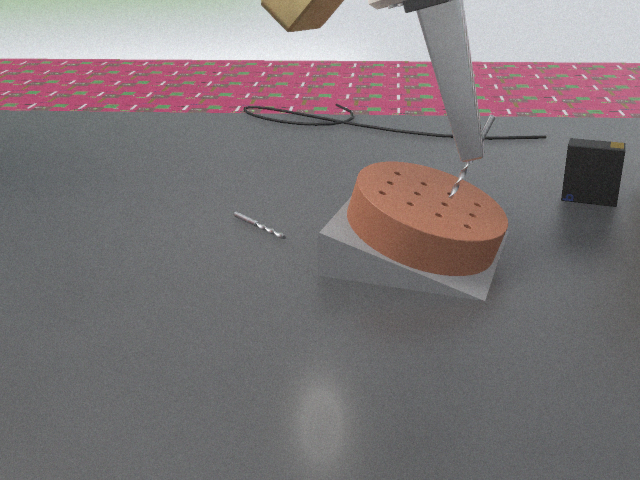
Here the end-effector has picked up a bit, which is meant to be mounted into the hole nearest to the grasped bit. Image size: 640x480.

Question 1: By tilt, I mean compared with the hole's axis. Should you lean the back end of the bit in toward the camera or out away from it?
toward

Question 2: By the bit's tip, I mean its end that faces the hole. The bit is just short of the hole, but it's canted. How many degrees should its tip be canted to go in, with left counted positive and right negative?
-7°

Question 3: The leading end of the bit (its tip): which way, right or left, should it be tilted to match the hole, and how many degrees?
Right, 7°

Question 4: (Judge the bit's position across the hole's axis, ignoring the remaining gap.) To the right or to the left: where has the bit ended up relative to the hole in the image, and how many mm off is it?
To the right, 1 mm

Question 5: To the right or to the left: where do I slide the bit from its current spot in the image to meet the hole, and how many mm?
To the left, 1 mm

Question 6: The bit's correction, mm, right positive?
-1 mm
